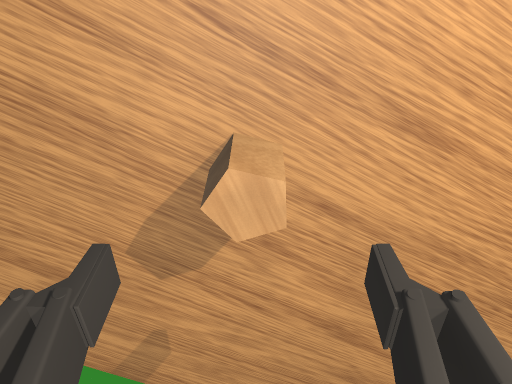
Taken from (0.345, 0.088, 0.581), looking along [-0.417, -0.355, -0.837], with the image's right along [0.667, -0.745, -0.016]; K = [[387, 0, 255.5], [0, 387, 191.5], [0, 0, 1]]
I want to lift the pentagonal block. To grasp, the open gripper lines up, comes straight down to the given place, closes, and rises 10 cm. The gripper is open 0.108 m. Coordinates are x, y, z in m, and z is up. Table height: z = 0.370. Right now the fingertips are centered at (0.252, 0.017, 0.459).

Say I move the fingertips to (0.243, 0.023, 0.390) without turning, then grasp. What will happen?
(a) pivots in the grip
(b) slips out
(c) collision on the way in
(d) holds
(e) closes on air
d
